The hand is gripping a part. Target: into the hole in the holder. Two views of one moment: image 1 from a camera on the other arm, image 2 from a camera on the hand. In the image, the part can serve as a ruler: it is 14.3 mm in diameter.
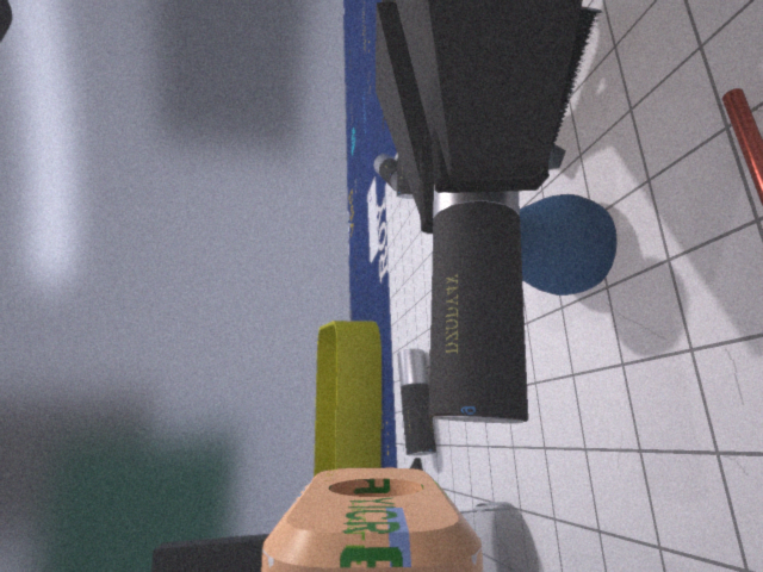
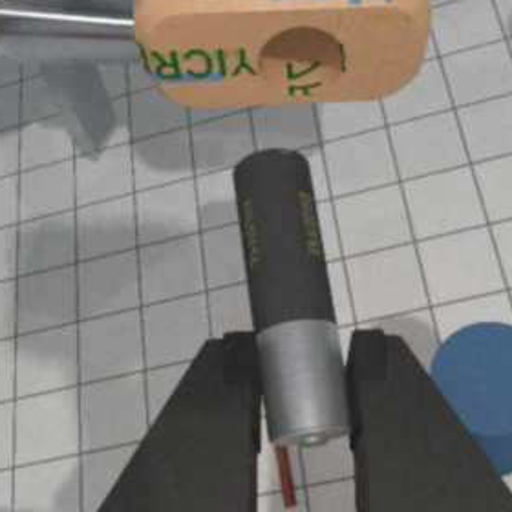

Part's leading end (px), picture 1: [477, 420]
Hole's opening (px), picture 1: [376, 486]
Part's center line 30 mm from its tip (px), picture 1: [475, 233]
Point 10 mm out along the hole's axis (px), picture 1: [376, 418]
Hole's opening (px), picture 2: [301, 63]
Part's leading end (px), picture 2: [271, 170]
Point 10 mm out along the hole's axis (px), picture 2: [305, 111]
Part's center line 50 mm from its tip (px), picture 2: [312, 437]
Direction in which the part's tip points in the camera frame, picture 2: [-0.15, -0.95, 0.27]
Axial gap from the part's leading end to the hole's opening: 10 mm
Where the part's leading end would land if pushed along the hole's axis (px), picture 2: [268, 126]
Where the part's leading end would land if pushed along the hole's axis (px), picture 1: [481, 494]
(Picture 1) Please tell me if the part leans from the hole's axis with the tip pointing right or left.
Left
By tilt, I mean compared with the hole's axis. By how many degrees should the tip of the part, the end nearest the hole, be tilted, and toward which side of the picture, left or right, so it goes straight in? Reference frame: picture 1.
3.3° to the right
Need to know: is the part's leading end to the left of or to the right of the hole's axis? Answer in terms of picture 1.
Right
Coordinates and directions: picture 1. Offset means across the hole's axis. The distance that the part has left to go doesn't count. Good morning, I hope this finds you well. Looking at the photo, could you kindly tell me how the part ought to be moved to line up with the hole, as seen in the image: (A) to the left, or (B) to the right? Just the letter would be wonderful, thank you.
A
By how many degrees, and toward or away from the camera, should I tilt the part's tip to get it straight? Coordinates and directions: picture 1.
5.2 degrees, away from the camera.
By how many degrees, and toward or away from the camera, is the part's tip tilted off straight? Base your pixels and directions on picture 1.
5.2 degrees, toward the camera.
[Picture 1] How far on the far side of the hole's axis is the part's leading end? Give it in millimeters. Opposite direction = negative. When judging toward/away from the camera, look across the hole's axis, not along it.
-5
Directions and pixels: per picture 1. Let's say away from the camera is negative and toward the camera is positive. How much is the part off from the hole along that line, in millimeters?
+5 mm
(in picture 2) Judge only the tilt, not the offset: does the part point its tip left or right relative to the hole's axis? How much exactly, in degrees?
Left, 4.7 degrees
